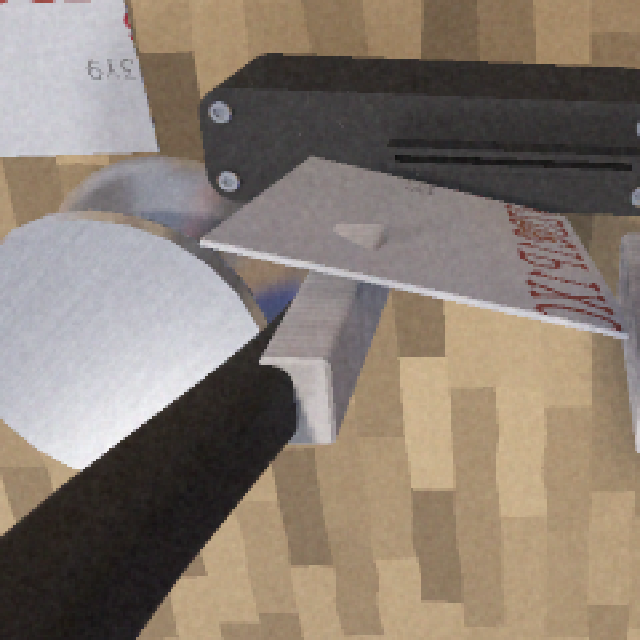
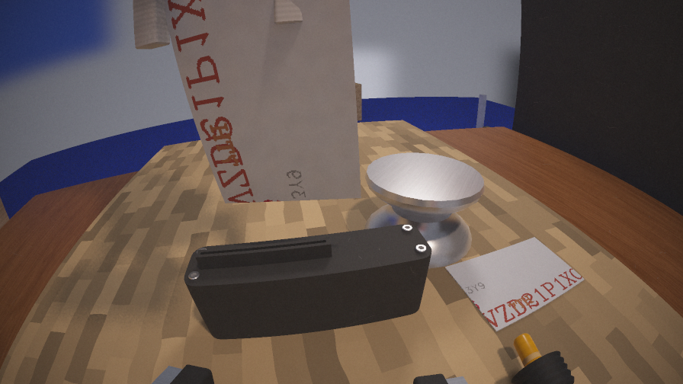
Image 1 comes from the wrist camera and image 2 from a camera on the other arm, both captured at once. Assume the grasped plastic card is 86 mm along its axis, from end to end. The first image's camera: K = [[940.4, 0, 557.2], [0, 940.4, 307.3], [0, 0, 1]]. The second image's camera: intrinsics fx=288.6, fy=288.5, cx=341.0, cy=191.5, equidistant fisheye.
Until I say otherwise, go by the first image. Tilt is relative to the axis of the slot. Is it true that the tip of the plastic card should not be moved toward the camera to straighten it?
No

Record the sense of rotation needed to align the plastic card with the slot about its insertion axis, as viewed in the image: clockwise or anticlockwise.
anticlockwise

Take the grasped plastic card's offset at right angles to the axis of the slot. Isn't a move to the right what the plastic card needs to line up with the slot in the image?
Yes

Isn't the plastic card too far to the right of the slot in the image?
No

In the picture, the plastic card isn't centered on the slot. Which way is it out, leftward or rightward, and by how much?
Leftward, 14 mm

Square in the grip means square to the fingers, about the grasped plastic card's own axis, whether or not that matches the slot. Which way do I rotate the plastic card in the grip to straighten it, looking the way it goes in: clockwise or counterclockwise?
counterclockwise

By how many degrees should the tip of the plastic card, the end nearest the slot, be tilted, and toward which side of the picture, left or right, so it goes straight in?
3° to the right

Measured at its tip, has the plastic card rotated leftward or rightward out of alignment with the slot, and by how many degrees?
Leftward, 3°
